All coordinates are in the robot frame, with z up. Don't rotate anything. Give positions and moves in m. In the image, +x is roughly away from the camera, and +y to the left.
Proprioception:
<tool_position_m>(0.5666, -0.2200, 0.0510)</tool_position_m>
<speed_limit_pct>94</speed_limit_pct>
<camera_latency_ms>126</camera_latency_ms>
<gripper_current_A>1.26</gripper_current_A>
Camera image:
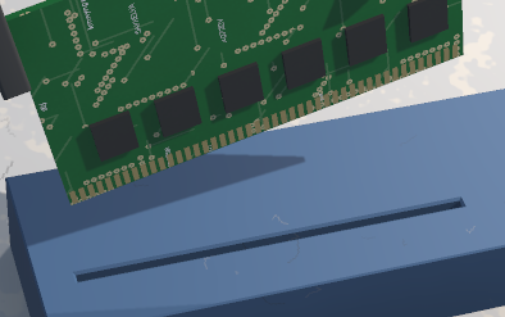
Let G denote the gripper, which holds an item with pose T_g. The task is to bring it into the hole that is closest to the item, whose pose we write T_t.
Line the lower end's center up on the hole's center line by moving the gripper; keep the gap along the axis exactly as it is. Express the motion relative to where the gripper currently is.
(-0.0105, -0.0042, 0.0000)
